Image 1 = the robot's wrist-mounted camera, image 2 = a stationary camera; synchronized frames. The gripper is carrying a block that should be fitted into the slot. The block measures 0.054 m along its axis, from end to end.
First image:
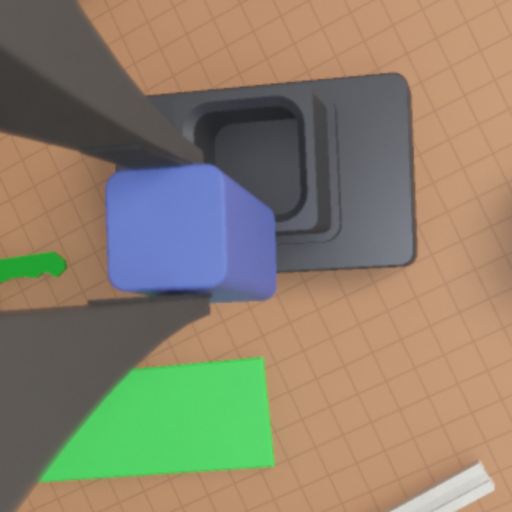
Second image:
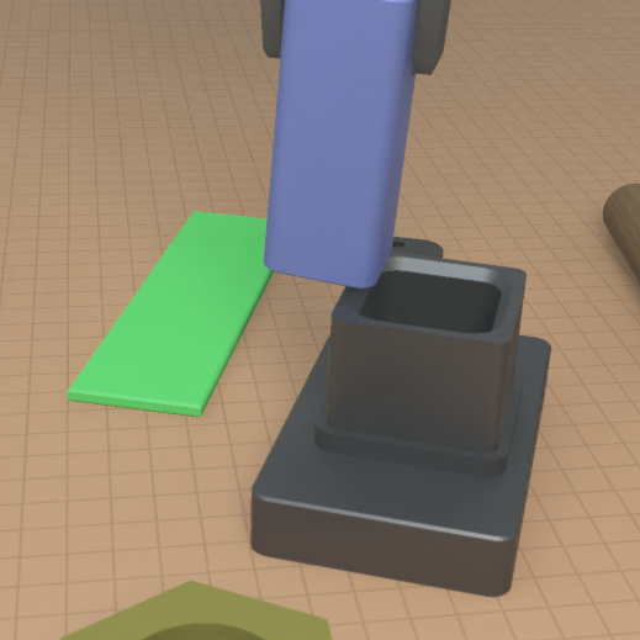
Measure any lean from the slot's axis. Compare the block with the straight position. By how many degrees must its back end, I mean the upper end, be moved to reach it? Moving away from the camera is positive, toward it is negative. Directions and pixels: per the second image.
+2°
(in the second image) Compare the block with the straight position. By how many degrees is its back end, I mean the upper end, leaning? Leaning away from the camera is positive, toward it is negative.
-2°
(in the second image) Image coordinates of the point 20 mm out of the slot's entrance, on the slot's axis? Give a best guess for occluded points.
x=441, y=193
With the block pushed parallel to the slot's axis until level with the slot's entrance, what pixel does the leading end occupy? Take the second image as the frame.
x=328, y=269
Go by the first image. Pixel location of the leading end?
x=228, y=254
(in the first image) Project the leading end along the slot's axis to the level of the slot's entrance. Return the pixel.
x=231, y=255
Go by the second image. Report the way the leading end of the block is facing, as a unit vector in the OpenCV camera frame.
[-0.10, 0.86, 0.50]
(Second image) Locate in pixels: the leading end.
x=328, y=256
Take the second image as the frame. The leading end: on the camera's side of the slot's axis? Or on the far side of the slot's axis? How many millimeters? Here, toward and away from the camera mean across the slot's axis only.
far side, 7.5 mm
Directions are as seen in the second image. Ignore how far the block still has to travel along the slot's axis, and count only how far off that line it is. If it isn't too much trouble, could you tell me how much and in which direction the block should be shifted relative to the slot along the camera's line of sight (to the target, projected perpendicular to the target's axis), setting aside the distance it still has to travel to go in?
7.5 mm toward the camera
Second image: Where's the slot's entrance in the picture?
x=432, y=293
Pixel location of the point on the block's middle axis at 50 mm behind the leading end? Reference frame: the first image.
x=171, y=230
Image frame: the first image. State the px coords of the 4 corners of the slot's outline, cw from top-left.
x=190, y=112, x=295, y=102, x=300, y=212, x=195, y=218
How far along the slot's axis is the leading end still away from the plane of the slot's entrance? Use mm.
2.7 mm
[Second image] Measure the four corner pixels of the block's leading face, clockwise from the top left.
x=290, y=224, x=392, y=244, x=370, y=291, x=261, y=269
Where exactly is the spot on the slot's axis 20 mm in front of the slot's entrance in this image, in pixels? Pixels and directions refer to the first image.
x=223, y=151
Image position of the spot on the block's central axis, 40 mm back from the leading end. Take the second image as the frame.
x=351, y=56
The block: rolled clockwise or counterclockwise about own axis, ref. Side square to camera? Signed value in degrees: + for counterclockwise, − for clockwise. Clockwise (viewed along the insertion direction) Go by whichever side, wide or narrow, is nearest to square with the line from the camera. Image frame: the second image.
-11
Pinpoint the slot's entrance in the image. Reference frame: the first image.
x=244, y=161
